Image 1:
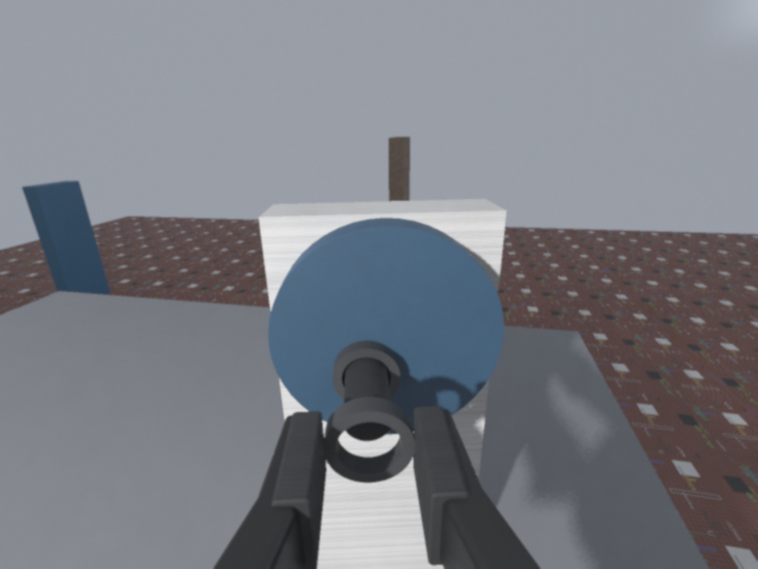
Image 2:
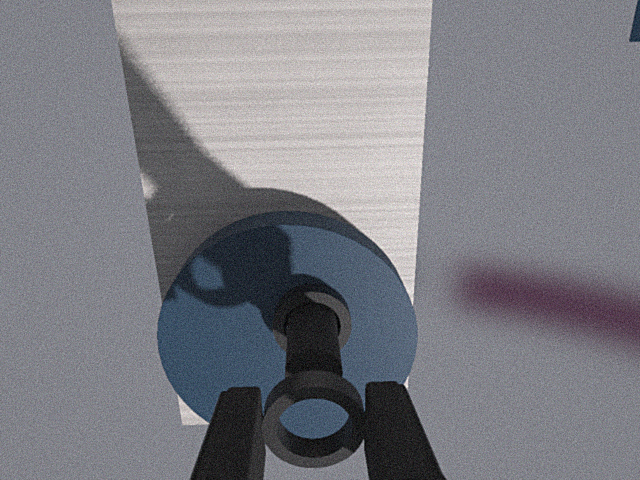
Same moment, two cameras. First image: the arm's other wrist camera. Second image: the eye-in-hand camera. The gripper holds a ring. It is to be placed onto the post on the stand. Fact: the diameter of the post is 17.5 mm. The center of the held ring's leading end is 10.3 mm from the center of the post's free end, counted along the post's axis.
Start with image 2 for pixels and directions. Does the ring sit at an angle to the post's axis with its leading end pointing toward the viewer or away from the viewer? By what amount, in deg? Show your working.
Leading end at (313, 410)
10 mm back along its center line: (314, 438)
If it were straight, that would be at (314, 438)
The difference has a component of 0.0 px away from the viewer
At about 2.94 px/mm, that's 0.0 / 2.94 = 0.0 mm
Its tail end leans asin(0.0 / 10) = 0° that way
Final answer: 0°
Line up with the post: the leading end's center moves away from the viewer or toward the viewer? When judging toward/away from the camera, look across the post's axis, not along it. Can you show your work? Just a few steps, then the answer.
Image 2: leading end at (313, 410), post at (313, 373)
Image 1: leading end at (368, 432), post at (367, 421)
Let g be the gap along the axis, d the offset away from image 2's camera, and s the offset to the right in image 2
s ≈ -0.3 mm
In image 2 it looks 10.0 mm out along the axis: 0.62 g + 0.79 d = 10.0
In image 1 it looks 3.2 mm out along the axis: 0.65 g - 0.76 d = 3.2
Solving: g = 10.3 mm, d = 4.6 mm
Final answer: Toward
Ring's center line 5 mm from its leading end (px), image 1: (369, 443)
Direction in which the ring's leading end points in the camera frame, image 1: [-0.03, -0.36, 0.93]
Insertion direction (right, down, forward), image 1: [-0.03, -0.36, 0.93]
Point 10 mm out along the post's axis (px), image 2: (314, 396)
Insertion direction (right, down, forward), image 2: [-0.03, -0.36, 0.93]
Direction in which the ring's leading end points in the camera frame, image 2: [-0.03, -0.36, 0.93]
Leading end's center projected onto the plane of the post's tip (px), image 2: (313, 386)
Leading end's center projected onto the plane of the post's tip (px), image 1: (368, 411)
